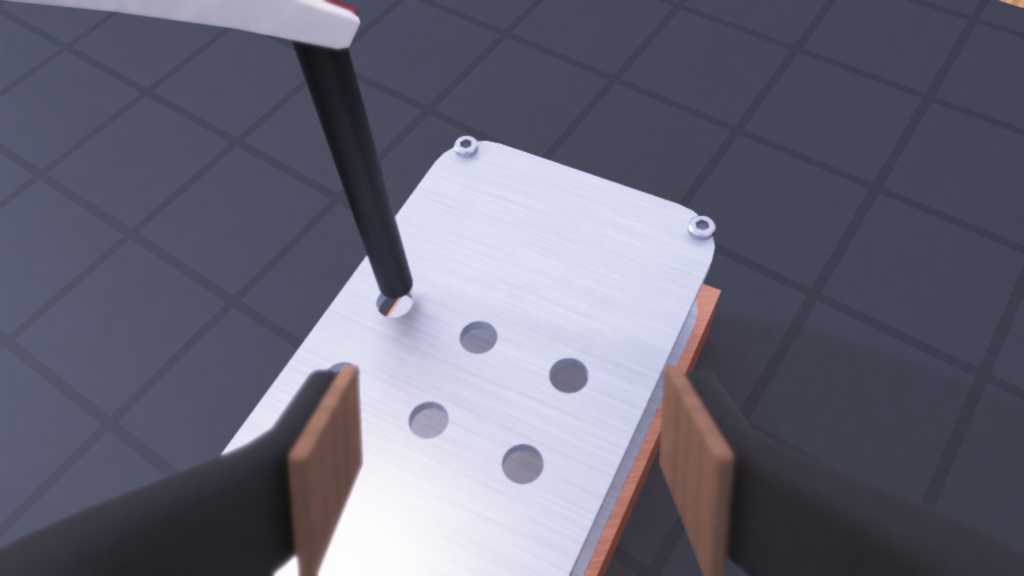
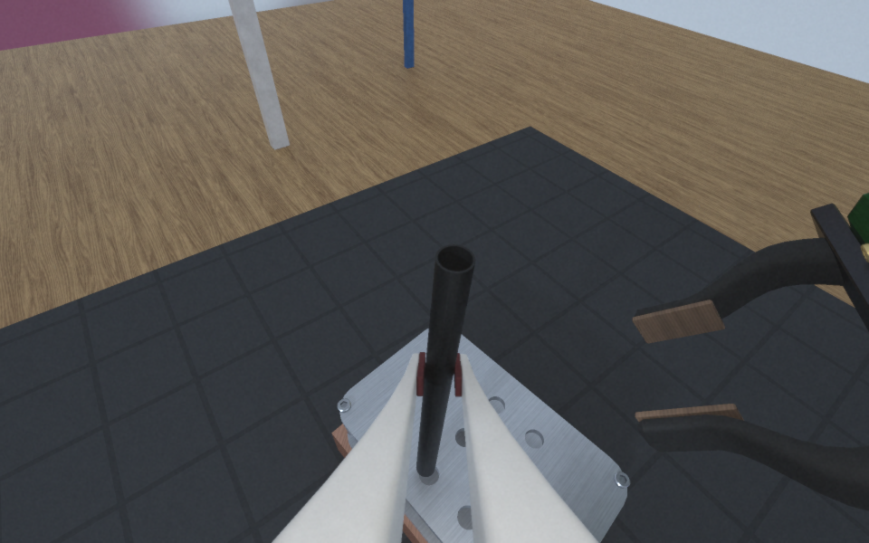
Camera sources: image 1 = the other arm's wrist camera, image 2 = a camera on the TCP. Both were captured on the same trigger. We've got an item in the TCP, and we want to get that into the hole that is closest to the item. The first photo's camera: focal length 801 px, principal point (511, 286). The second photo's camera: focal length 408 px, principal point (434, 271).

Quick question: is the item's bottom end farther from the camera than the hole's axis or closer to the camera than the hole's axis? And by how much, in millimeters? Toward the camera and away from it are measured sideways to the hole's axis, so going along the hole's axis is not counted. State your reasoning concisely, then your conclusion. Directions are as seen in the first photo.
The first photo: tip at (395, 283), hole at (394, 301)
The second photo: tip at (425, 466), hole at (429, 474)
Let g be the gap along the axis, d the offset away from the first photo's camera, and s the offset to the right in the first photo
s ≈ 1.6 mm
In the first photo it looks 4.0 mm out along the axis: 0.56 g + 0.83 d - 0.01 s = 4.0
In the second photo it looks -1.7 mm across the axis (right is positive): -1.0 d - 0.07 s = -1.7
Solving: g = 4.8 mm, d = 1.6 mm
Answer: 1.6 mm farther
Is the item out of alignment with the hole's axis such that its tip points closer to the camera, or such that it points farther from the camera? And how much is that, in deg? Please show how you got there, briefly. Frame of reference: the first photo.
Tip at (395, 283)
50 mm back along its center line: (351, 141)
If it were straight, that would be at (349, 135)
The difference has a component of 6.7 px closer to the camera
At about 3.82 px/mm, that's 6.7 / 3.82 = 1.8 mm
Its rear end leans asin(1.8 / 50) = 2° that way, so its tip points farther from the camera
Answer: 2° farther
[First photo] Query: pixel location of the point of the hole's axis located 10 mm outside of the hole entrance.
(386, 278)
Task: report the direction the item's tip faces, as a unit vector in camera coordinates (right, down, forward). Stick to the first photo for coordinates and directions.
[0.04, 0.52, 0.85]
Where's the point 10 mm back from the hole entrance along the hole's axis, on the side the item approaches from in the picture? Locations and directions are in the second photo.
(429, 466)
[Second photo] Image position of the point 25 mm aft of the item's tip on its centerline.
(428, 445)
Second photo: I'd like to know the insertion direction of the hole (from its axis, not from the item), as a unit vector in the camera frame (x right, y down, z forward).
[-0.03, 0.68, 0.73]
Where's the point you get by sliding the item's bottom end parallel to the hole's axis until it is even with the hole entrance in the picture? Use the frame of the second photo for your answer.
(425, 470)
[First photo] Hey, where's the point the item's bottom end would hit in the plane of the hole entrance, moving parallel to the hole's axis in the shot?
(399, 294)
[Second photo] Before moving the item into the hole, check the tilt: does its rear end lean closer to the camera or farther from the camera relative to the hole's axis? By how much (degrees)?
0°
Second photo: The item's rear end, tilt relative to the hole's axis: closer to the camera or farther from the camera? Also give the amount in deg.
0°
